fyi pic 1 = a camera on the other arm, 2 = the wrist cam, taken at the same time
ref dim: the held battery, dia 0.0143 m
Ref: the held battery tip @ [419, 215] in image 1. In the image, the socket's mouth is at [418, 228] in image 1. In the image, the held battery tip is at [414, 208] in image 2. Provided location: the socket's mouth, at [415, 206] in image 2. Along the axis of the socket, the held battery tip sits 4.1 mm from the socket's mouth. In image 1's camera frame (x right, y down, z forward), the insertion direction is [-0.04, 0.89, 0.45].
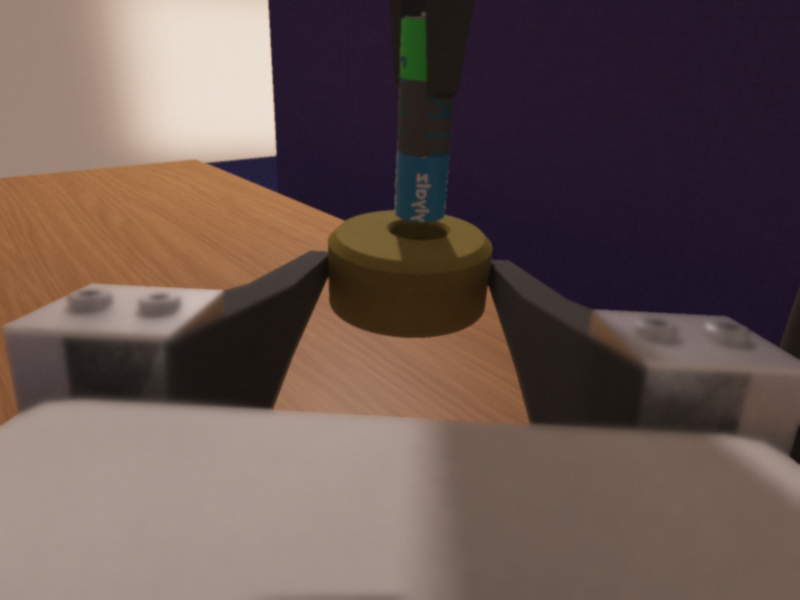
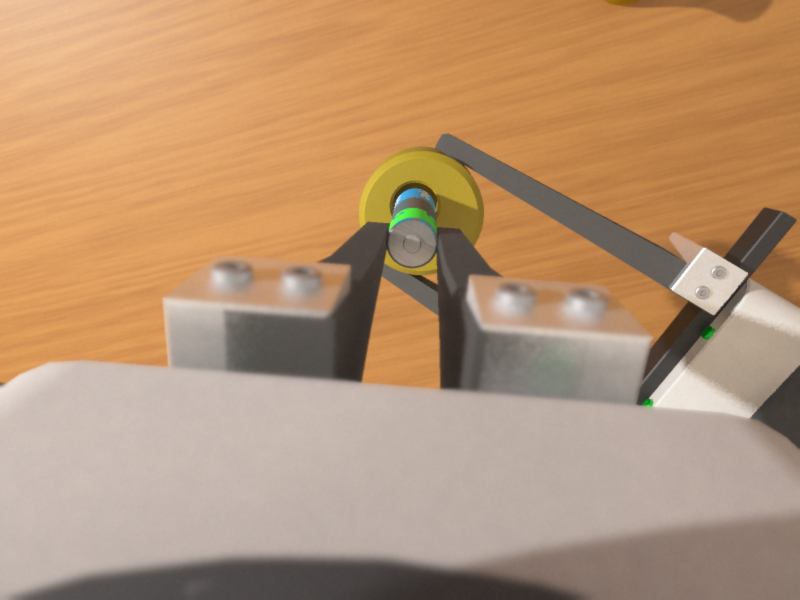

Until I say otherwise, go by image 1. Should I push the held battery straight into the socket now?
Yes. It's lined up and straight, so push it straight in.
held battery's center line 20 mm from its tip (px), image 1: [423, 143]
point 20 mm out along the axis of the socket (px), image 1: [422, 158]
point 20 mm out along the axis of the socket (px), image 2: [414, 217]
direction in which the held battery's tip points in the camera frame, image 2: [0.04, -0.35, 0.94]
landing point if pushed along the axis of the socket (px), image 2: [415, 206]
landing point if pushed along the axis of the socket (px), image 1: [418, 228]
